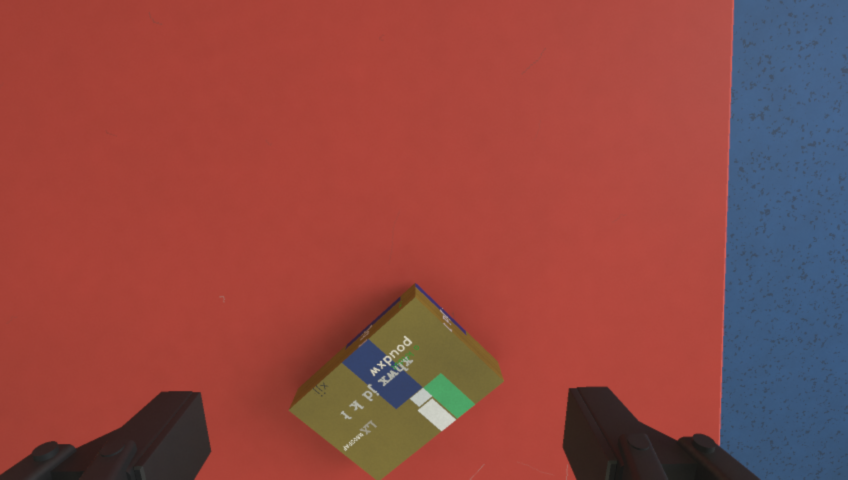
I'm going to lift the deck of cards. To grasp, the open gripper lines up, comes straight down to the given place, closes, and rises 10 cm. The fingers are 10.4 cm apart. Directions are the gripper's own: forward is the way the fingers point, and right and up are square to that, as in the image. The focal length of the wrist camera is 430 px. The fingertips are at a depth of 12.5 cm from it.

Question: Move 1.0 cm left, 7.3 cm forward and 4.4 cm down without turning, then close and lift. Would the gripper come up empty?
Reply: Yes

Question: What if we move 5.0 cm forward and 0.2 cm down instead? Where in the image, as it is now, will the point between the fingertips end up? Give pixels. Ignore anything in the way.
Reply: (395, 339)
